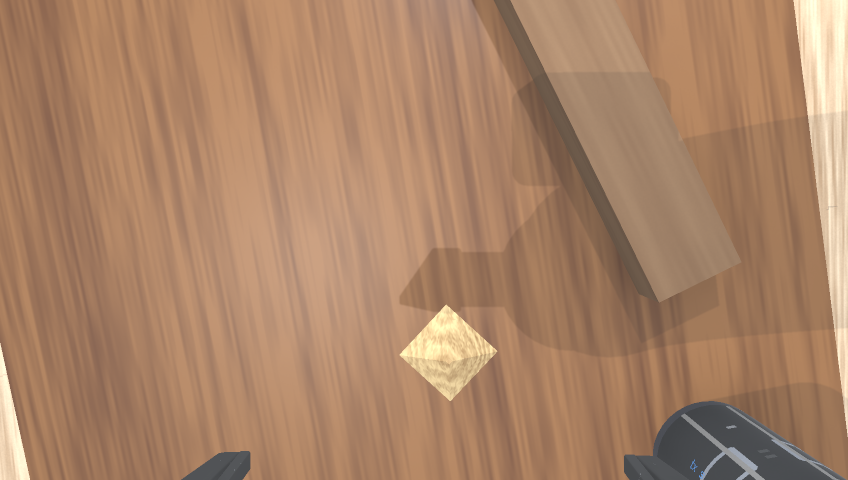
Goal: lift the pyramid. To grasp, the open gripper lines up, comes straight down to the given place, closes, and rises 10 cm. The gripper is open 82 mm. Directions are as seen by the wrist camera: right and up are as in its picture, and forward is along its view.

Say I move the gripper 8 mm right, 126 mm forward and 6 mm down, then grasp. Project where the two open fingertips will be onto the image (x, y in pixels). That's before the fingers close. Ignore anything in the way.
(357, 358) and (534, 359)

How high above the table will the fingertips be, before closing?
8 mm

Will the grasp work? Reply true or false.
false

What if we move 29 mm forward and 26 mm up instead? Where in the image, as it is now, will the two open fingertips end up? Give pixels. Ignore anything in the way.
(286, 320) and (581, 321)
